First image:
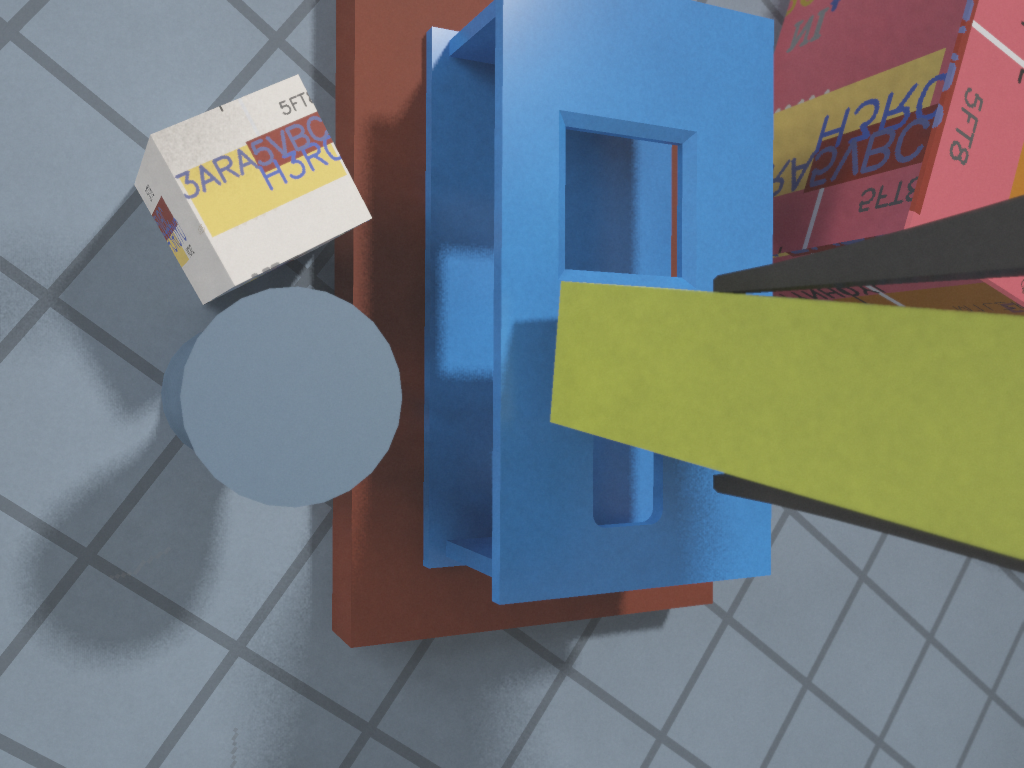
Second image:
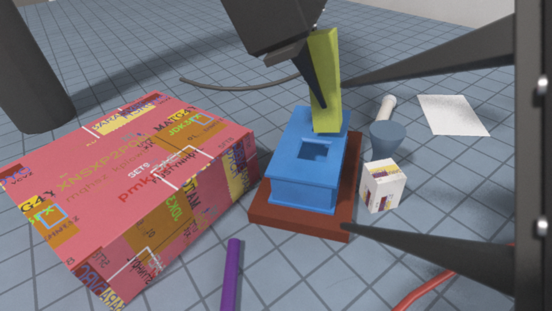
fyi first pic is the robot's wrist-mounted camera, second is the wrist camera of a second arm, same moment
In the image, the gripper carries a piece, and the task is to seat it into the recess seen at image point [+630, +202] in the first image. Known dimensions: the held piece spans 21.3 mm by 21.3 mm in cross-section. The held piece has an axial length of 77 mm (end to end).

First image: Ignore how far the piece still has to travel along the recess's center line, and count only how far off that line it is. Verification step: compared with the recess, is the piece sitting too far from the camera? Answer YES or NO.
NO
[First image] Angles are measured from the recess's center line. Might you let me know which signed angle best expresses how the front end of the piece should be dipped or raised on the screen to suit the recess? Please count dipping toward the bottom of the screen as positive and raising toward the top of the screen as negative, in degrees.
+10°
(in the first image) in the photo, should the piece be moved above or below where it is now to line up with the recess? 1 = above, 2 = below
1
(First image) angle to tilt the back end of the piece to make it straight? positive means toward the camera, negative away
+7°
